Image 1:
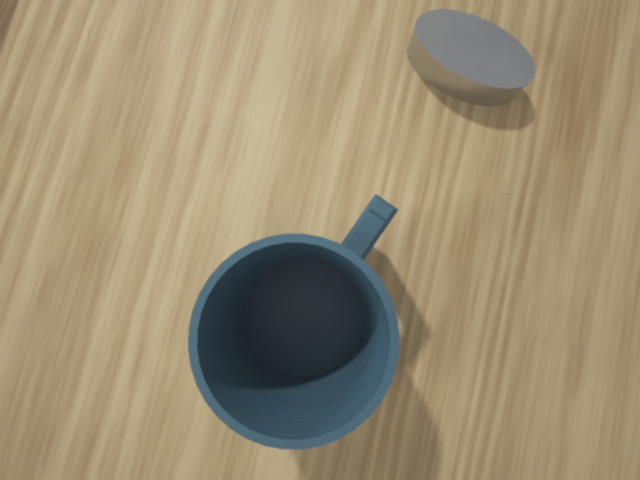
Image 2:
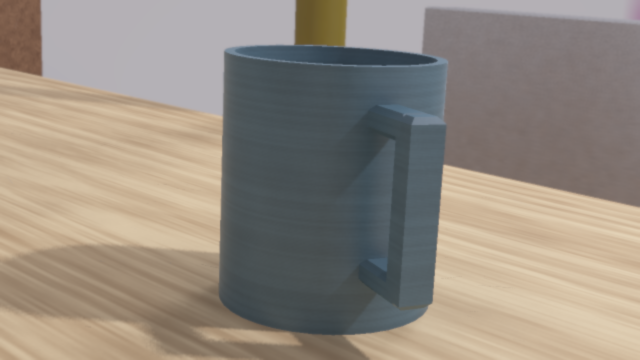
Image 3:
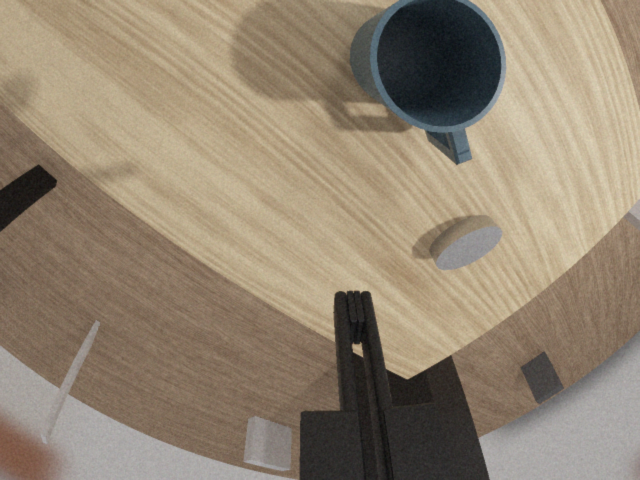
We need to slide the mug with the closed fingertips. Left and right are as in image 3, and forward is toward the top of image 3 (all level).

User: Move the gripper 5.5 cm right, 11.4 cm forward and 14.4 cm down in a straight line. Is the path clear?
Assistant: No
